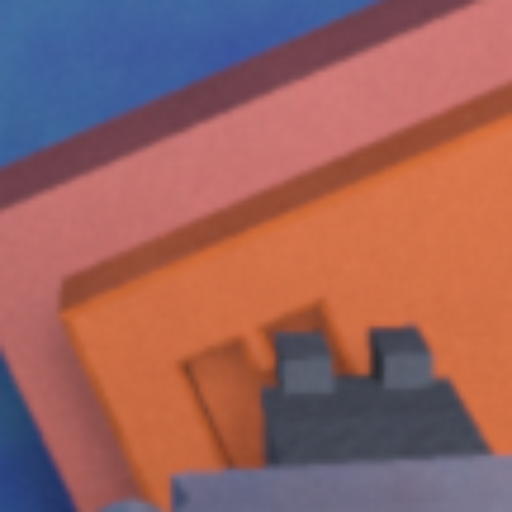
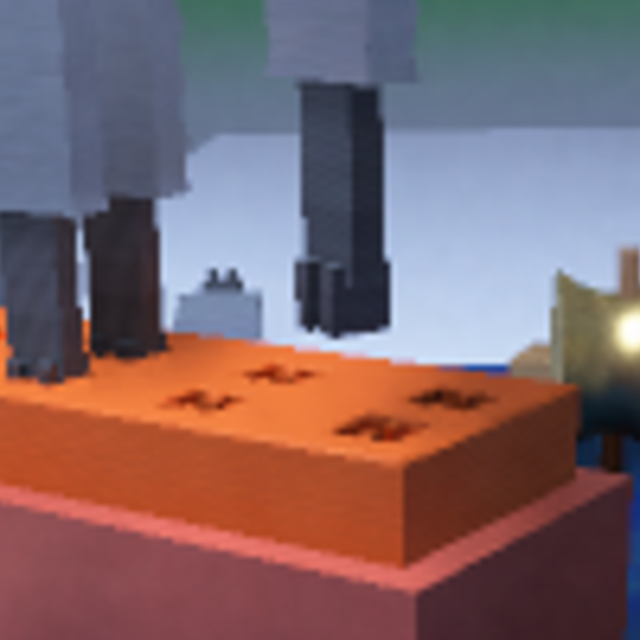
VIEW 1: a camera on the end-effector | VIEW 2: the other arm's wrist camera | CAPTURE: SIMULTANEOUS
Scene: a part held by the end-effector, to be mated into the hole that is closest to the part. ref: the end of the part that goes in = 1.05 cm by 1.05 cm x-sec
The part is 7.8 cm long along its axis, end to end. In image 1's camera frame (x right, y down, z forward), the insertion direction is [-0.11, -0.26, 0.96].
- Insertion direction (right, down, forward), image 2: [0.04, 0.92, 0.40]
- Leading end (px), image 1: (347, 397)
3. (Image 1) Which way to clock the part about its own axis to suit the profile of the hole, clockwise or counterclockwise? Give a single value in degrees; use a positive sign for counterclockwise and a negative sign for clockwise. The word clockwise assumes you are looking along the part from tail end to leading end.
21.1
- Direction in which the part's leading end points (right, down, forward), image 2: [0.04, 0.92, 0.40]
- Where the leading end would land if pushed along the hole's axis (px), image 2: (345, 426)
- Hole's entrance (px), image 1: (281, 404)
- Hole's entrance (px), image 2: (379, 427)
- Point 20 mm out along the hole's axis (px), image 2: (378, 298)
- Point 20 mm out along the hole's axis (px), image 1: (298, 464)
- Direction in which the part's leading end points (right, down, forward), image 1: [-0.11, -0.26, 0.96]
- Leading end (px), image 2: (343, 329)
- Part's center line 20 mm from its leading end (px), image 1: (373, 462)
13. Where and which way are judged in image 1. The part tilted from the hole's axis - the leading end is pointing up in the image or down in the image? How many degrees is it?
0.0°
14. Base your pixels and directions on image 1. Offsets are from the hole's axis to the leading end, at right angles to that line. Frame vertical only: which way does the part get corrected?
Toward the bottom
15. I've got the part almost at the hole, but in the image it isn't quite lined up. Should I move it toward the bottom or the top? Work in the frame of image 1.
bottom
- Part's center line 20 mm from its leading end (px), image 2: (341, 195)
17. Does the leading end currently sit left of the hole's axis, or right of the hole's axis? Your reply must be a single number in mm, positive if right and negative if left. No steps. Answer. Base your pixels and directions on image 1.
4.0
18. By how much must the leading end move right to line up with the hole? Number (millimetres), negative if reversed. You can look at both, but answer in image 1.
-4.0
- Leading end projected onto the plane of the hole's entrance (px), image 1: (331, 355)
